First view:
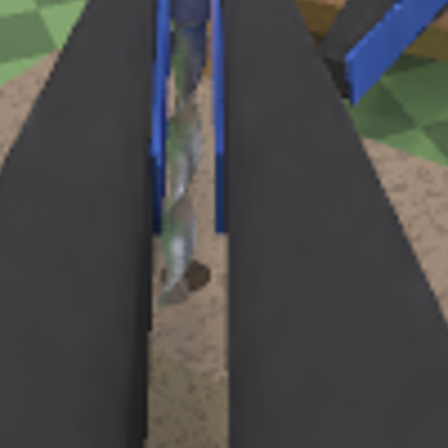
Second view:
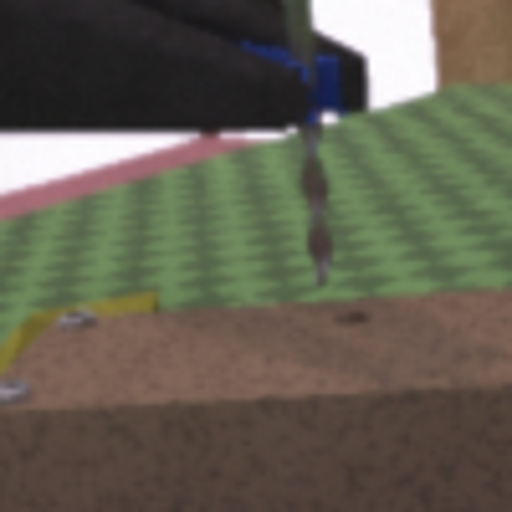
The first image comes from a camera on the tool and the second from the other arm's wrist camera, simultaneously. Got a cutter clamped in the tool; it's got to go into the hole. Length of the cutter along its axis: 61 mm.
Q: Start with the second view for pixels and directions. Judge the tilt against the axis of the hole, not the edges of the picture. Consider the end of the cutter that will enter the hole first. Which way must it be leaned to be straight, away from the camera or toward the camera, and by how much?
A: Toward the camera, 14.7°

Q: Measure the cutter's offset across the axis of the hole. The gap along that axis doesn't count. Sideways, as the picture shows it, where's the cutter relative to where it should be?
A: Too far left

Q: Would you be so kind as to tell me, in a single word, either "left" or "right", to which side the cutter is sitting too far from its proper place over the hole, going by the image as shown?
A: left

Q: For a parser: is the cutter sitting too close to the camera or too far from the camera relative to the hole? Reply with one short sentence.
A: It is too far from the camera.

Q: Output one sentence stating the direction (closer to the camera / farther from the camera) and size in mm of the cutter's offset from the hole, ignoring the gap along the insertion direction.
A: The cutter is 8.3 mm farther from the camera.

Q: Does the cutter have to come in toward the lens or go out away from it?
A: in
